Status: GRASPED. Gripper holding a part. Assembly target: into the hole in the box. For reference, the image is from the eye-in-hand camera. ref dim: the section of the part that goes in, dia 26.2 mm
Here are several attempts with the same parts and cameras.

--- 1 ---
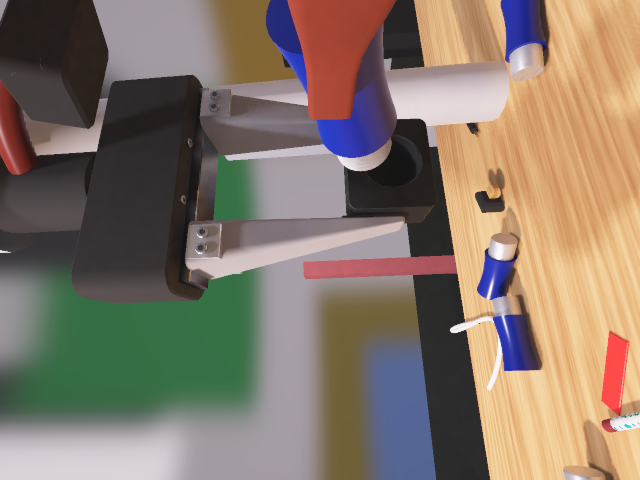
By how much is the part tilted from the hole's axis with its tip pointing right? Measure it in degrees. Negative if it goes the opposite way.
+13
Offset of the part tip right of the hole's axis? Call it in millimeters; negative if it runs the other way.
-15.0
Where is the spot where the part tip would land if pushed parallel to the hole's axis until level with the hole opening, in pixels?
(361, 162)

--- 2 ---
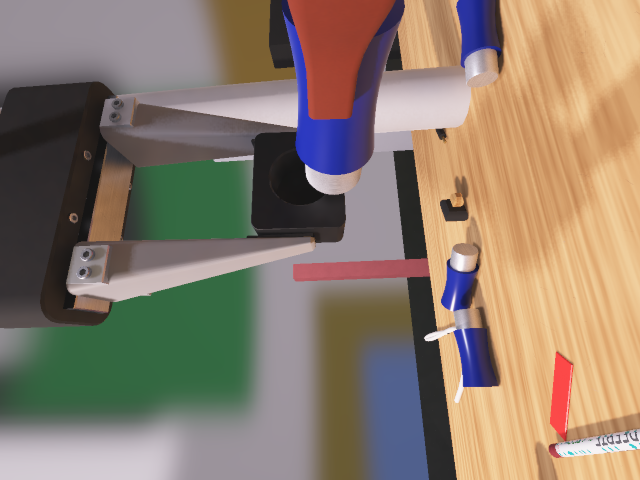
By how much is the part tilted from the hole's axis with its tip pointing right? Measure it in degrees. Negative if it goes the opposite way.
-1
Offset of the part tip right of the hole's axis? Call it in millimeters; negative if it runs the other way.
+15.4
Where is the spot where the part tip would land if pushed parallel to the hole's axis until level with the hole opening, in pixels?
(333, 174)

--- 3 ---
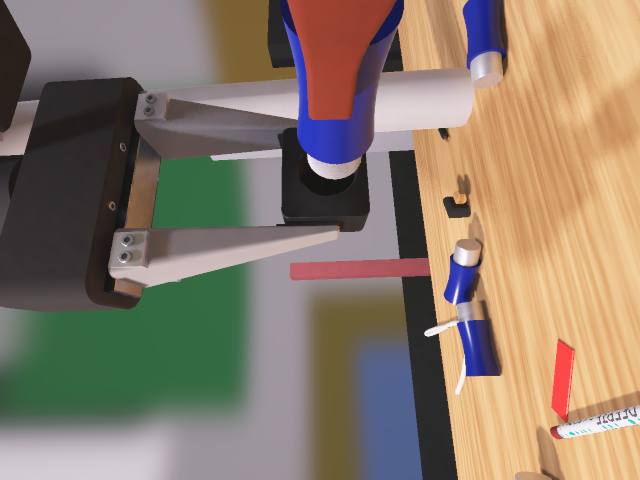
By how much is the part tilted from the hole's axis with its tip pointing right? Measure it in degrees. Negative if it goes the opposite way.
+1
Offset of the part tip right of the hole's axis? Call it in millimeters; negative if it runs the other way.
+3.2
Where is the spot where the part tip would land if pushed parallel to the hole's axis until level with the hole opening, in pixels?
(333, 166)

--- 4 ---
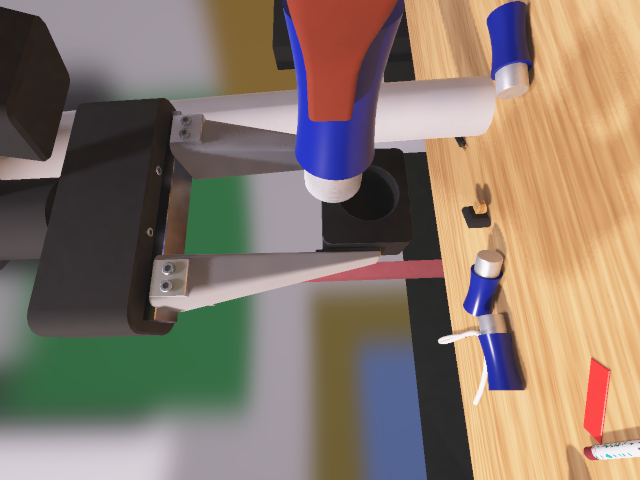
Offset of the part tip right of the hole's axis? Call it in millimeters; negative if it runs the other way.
-17.7
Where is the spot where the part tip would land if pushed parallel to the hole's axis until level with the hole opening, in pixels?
(332, 192)

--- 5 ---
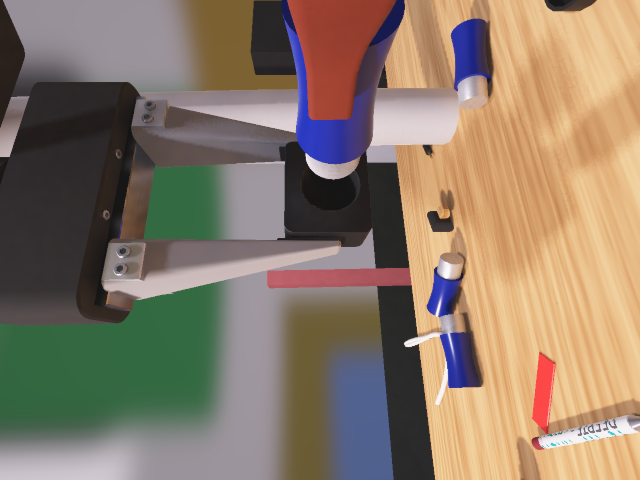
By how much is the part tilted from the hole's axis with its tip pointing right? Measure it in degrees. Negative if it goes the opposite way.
+4
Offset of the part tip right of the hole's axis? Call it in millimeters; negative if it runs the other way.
-1.5
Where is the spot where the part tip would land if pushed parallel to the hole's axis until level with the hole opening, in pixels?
(329, 170)

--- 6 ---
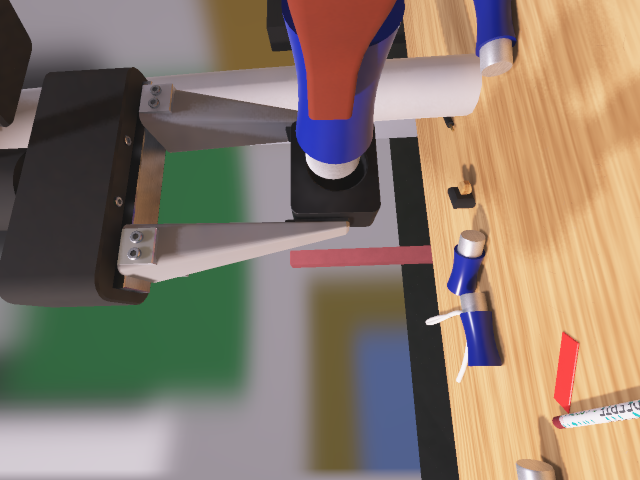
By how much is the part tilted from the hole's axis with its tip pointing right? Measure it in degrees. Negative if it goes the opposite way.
0
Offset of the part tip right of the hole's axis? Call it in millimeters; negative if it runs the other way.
-2.5
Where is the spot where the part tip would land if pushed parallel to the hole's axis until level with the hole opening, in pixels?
(332, 162)

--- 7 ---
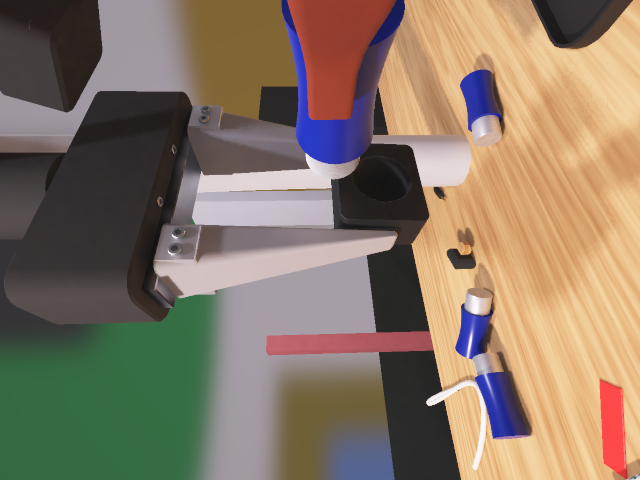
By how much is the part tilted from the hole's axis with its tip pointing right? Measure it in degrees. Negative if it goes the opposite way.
+1
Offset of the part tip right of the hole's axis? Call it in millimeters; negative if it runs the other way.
-26.7
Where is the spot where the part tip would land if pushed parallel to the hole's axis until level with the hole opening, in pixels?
(330, 172)

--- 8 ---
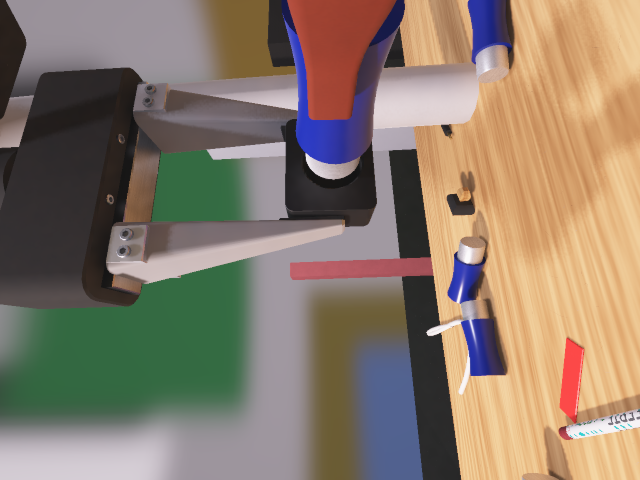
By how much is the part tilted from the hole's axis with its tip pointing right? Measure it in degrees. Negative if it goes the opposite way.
0
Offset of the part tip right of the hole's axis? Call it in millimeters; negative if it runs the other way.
0.0
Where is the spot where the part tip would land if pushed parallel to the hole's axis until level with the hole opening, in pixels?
(332, 160)
